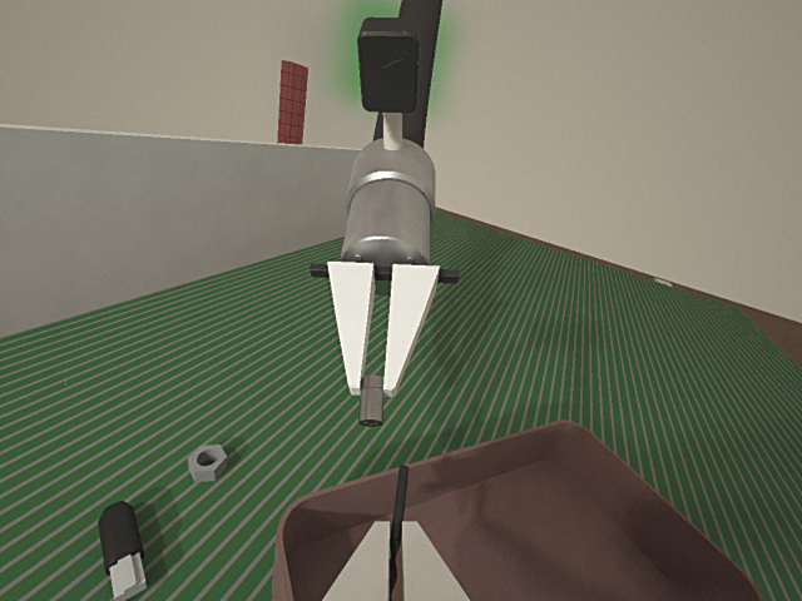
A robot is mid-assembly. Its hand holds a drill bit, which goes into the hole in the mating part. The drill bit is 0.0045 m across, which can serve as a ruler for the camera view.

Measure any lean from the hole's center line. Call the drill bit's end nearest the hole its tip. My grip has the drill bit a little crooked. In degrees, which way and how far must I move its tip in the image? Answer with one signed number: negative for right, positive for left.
8°
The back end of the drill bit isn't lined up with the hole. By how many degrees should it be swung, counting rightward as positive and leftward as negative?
+8°
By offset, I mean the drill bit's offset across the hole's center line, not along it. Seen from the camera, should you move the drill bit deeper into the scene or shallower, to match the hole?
Deeper
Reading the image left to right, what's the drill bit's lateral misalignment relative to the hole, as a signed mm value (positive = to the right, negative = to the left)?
+17 mm
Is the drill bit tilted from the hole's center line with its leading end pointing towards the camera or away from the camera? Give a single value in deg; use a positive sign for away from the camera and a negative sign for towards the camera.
+6
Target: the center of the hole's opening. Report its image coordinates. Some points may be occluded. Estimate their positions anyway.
x=370, y=423
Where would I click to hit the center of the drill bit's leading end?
x=404, y=466
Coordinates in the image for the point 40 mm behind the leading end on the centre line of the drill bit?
x=391, y=576
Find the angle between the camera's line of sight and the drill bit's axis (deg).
73 degrees
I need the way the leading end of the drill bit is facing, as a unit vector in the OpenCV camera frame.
[0.14, -0.74, 0.65]
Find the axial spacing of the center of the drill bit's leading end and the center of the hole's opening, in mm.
22 mm
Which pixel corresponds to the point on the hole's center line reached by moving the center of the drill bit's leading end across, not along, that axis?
x=368, y=470
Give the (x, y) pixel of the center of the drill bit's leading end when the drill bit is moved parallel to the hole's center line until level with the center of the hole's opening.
x=404, y=417
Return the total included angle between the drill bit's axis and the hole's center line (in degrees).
10 degrees
